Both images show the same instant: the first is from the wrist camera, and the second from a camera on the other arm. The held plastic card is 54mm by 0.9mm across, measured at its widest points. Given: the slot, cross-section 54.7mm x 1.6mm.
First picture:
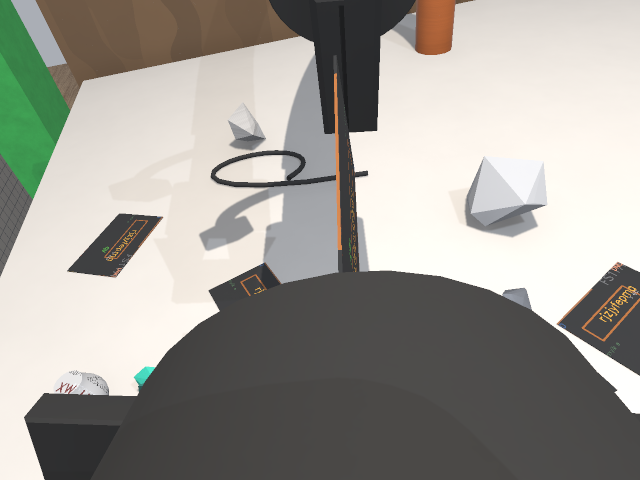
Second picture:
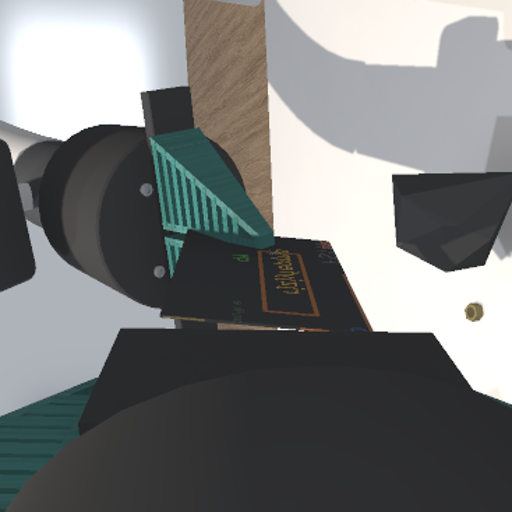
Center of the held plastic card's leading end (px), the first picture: (345, 121)
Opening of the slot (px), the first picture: (344, 76)
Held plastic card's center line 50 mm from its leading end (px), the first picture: (350, 248)
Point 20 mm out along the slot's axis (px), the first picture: (346, 115)
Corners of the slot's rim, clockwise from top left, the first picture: (338, 7), (343, 7), (349, 127), (345, 127)
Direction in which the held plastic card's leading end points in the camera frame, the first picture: [0.00, -0.87, 0.49]
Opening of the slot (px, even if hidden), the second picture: (271, 369)
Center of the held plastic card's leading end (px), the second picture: (267, 325)
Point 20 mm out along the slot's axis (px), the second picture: (267, 330)
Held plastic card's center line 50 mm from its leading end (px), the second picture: (261, 264)
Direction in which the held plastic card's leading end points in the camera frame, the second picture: [-0.02, 0.41, -0.91]
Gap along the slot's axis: 23 mm
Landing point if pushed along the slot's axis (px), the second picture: (272, 368)
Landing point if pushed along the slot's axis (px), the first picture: (344, 76)

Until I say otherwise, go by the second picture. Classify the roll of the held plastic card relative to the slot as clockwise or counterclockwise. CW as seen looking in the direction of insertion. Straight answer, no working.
Counterclockwise

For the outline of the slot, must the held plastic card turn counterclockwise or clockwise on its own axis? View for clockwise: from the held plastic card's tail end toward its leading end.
Clockwise

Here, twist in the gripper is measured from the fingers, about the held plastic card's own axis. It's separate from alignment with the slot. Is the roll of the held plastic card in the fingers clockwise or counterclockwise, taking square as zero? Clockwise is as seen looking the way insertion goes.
Counterclockwise

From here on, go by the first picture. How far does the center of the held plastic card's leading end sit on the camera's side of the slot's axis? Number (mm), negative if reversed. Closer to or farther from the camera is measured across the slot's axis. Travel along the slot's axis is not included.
0

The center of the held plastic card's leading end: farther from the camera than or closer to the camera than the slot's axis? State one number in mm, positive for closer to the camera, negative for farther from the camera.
0
